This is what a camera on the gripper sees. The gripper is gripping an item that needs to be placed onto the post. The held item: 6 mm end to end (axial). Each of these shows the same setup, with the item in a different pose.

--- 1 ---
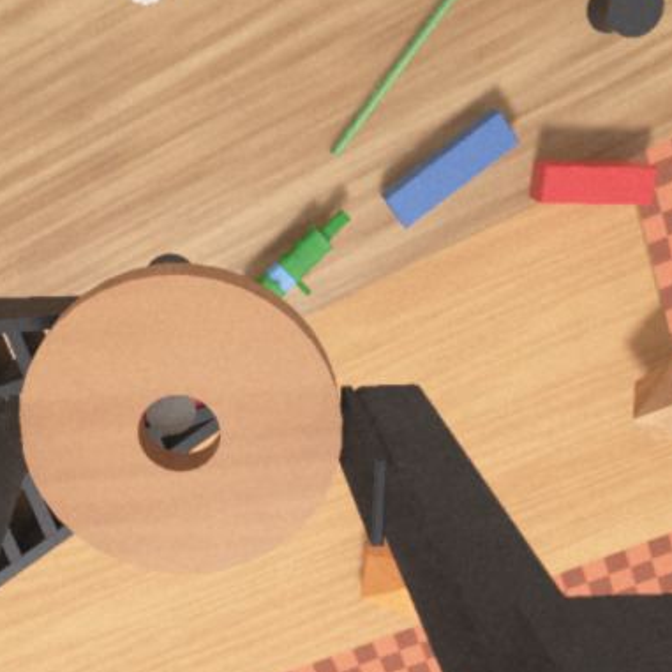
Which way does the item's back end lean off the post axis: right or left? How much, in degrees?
left, 5°

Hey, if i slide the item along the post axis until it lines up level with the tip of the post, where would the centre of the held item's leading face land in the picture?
(182, 410)

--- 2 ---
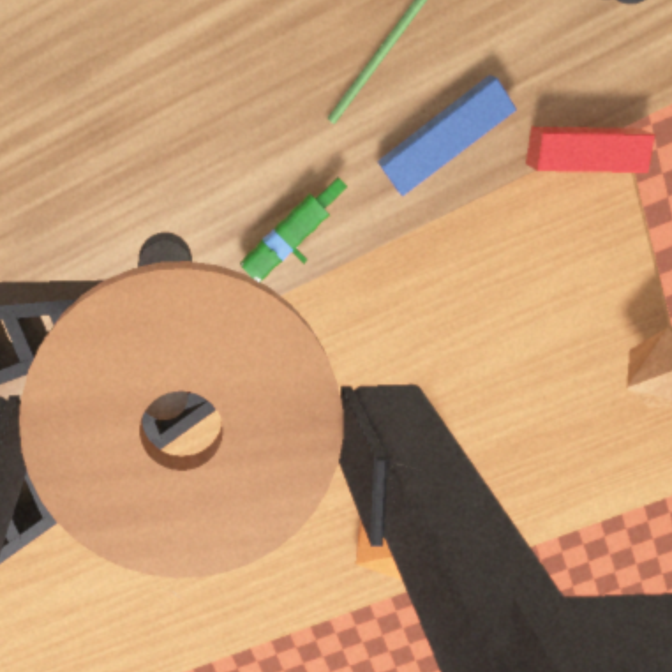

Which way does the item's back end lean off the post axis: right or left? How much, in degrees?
left, 1°

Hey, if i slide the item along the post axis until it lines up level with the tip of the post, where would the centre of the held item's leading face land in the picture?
(181, 399)

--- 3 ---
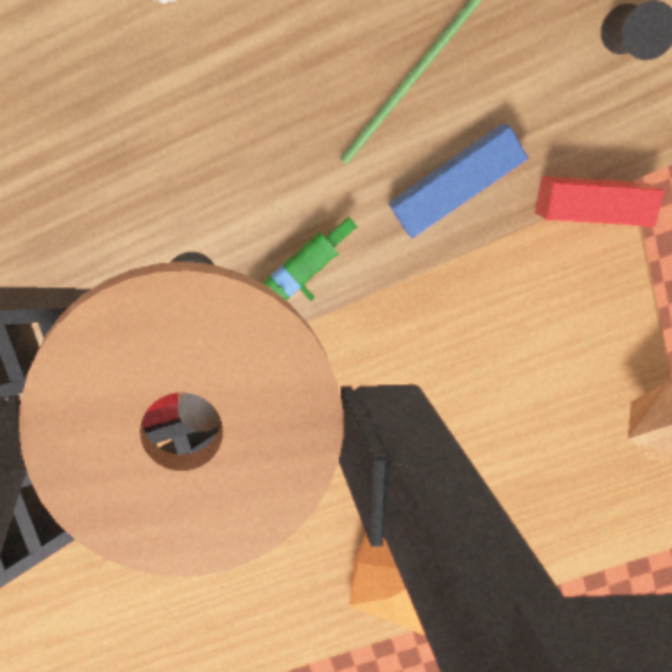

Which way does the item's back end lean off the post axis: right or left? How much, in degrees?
0°

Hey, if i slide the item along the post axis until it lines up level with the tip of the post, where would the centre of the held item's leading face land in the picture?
(181, 410)

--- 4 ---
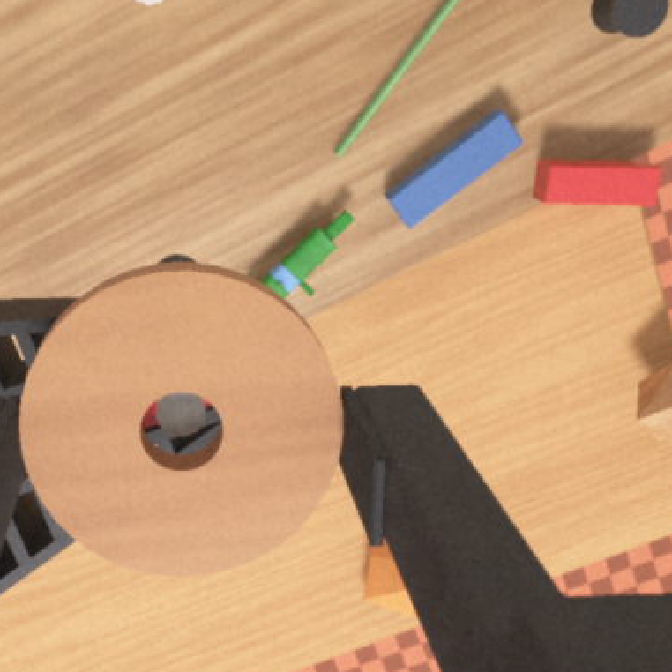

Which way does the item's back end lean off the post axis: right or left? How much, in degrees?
0°

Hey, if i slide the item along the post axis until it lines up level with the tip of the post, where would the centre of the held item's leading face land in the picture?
(181, 413)

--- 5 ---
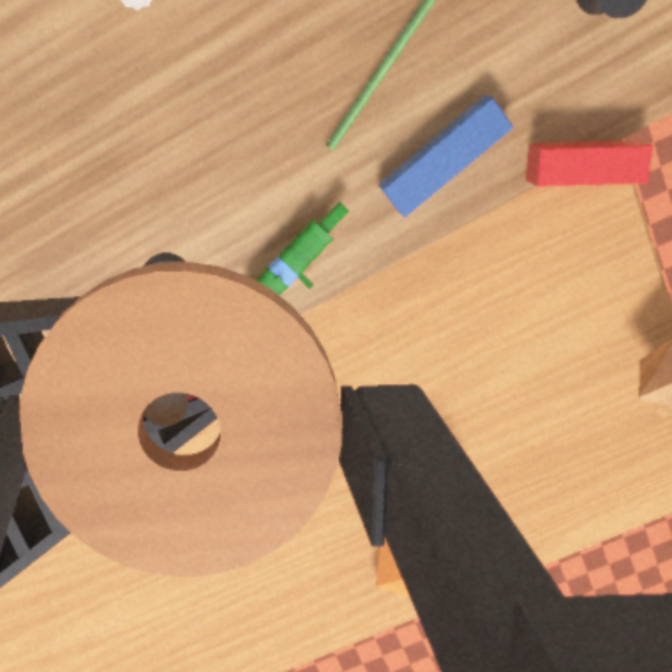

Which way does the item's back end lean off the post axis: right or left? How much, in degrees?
left, 5°

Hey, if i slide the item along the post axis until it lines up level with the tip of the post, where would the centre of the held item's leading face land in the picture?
(182, 397)

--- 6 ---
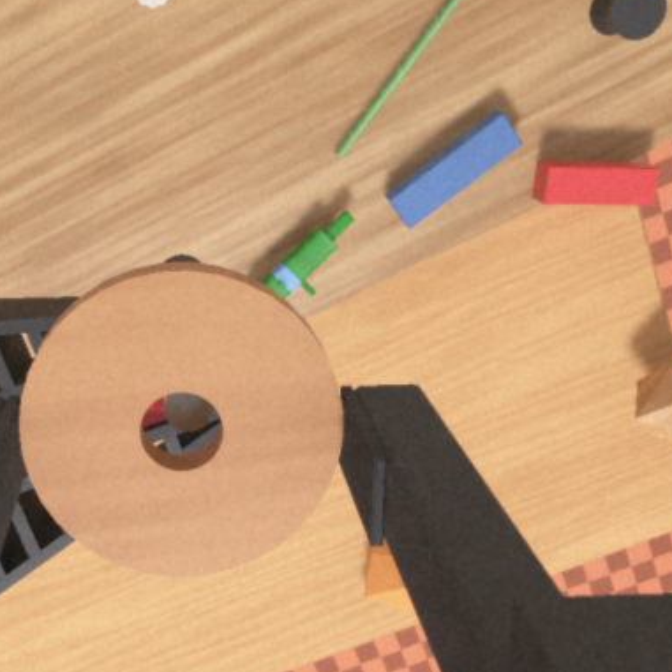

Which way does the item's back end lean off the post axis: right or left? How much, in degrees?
0°

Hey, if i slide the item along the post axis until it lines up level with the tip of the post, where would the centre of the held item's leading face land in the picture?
(180, 402)

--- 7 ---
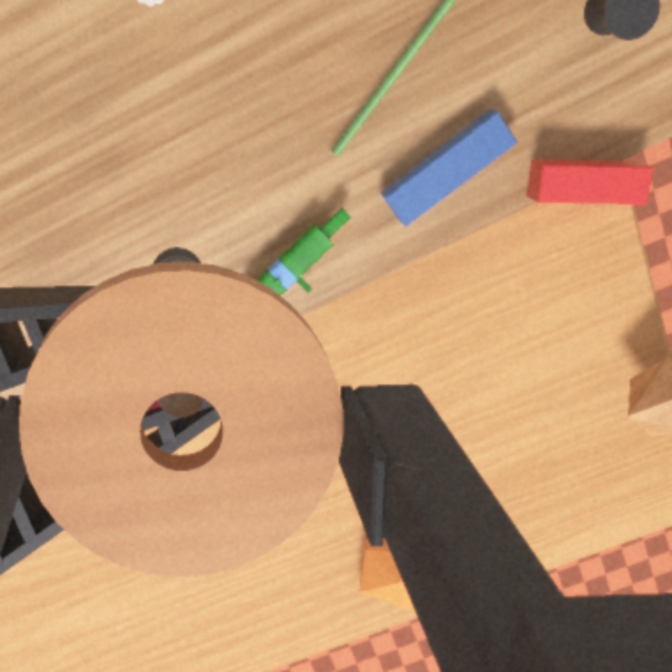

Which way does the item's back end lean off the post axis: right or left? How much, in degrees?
0°

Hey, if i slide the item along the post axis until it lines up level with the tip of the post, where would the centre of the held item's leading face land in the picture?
(180, 394)
